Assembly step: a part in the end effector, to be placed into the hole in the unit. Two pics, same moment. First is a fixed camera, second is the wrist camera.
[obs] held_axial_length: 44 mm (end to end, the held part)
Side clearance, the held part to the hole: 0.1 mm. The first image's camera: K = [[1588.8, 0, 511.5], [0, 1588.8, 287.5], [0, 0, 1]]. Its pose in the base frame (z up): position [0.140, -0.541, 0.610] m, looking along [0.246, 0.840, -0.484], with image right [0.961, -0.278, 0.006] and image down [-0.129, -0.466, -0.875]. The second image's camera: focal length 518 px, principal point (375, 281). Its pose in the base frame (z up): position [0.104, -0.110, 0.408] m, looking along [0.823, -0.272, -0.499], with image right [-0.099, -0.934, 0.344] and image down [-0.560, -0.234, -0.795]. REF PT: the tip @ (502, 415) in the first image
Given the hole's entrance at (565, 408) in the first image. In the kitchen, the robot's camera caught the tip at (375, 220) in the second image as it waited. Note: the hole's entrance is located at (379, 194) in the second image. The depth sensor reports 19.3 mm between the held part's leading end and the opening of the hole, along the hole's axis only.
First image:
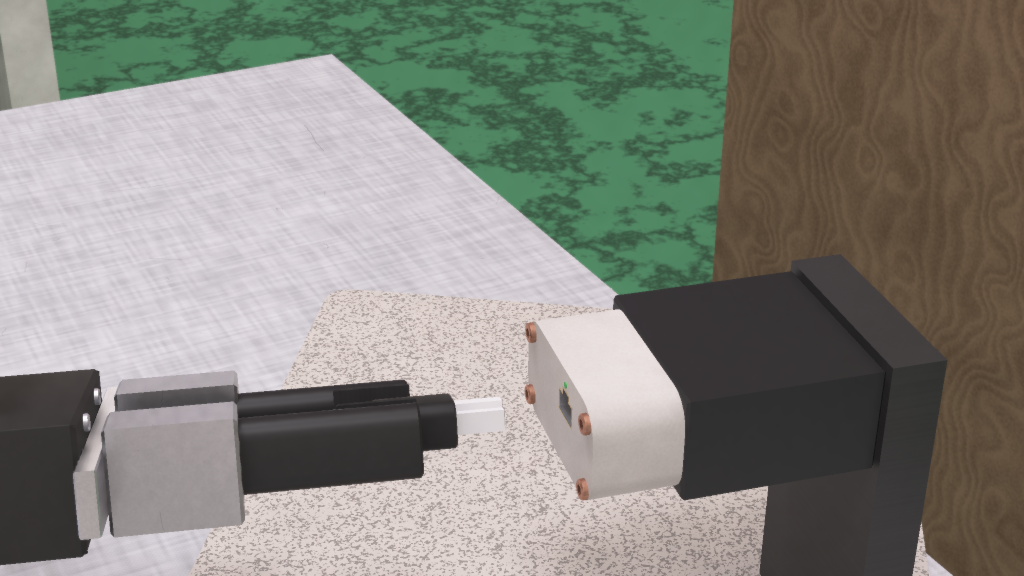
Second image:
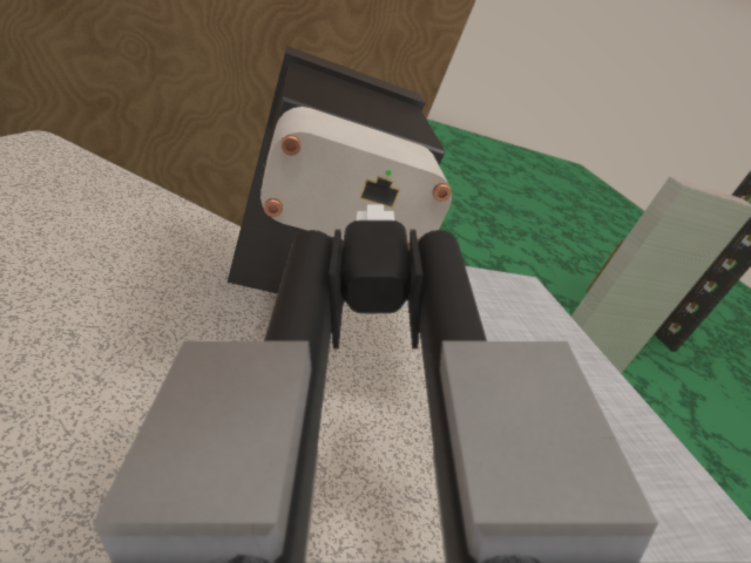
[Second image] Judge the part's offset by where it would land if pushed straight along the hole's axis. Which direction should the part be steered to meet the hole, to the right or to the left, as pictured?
It should be steered to the right.
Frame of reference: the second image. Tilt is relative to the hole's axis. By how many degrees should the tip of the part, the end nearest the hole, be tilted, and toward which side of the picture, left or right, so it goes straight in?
5° to the left
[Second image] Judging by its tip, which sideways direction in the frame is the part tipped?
Right
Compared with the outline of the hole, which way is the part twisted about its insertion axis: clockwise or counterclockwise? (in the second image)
It's twisted counterclockwise.
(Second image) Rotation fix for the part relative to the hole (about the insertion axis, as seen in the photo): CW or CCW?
CW
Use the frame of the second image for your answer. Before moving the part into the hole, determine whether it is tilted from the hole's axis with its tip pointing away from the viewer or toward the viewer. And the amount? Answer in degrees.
3° away
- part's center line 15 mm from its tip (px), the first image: (453, 420)
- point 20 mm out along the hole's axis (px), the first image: (502, 418)
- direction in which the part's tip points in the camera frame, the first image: [0.98, -0.08, 0.16]
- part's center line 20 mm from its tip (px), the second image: (375, 249)
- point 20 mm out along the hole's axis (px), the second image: (386, 220)
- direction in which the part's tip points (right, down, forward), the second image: [0.00, -0.53, 0.85]
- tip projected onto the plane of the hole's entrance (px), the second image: (370, 195)
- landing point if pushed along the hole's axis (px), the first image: (562, 406)
